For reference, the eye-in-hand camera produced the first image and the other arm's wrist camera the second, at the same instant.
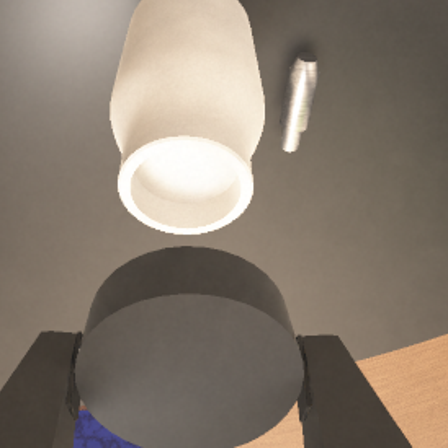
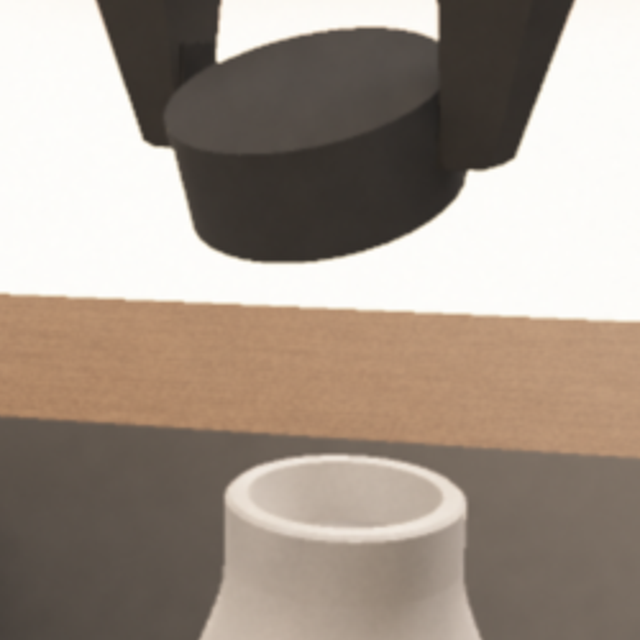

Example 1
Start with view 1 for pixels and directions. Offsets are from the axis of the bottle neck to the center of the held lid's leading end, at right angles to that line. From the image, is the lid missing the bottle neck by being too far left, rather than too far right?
No
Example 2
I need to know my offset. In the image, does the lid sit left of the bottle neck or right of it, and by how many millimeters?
Right of it, 1.3 mm
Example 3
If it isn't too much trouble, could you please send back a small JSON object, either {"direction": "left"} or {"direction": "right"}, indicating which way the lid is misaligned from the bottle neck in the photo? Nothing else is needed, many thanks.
{"direction": "right"}
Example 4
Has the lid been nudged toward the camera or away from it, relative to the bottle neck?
Toward it
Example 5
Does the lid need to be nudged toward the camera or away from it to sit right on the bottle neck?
Away from it
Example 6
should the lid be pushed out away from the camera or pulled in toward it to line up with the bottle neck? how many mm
pushed out away from the camera, 4.6 mm
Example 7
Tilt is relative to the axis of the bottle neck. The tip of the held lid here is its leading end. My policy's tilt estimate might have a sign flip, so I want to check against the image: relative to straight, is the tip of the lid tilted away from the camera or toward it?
The tip is tilted away from the camera.
